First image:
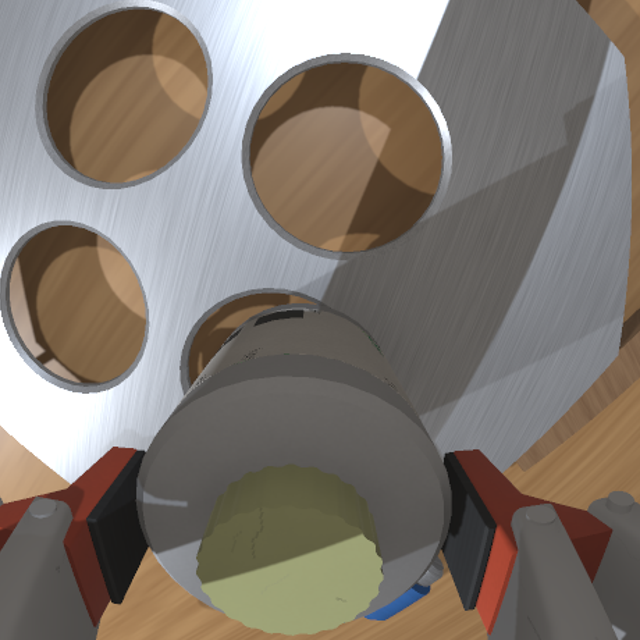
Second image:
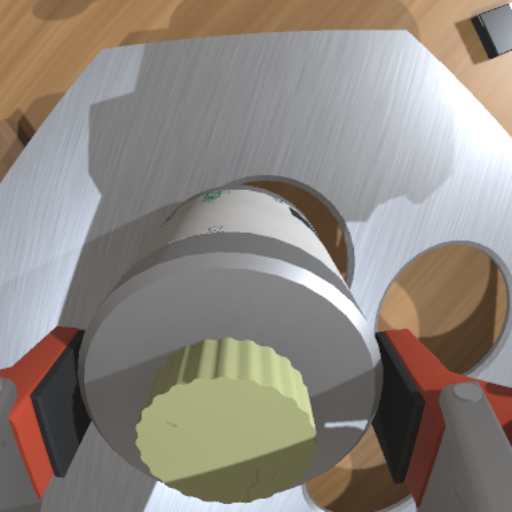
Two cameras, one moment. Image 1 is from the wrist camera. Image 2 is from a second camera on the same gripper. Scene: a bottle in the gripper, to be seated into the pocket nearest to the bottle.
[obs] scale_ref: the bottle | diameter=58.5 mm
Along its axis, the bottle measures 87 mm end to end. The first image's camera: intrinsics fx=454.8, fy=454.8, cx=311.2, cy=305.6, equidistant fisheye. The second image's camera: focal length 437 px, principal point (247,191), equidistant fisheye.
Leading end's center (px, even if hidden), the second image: (237,269)
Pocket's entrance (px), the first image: (272,381)
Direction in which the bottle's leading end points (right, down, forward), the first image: [0.00, -0.17, 0.99]

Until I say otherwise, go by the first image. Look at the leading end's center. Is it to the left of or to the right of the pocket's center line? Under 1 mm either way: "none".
Right

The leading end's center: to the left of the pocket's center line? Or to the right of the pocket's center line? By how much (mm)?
Right, 10 mm
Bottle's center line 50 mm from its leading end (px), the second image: (232,340)
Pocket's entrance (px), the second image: (265,267)
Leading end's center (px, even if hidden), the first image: (301,390)
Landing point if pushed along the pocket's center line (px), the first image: (301,383)
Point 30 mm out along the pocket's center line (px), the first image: (263,427)
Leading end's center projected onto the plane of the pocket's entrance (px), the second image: (237,265)

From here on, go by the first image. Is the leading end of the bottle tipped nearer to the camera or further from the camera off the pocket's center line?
Further

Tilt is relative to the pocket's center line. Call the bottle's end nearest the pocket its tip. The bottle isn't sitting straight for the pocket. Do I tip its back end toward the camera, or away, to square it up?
Away
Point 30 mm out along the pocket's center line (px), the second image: (270,290)
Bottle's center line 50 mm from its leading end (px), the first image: (296,466)
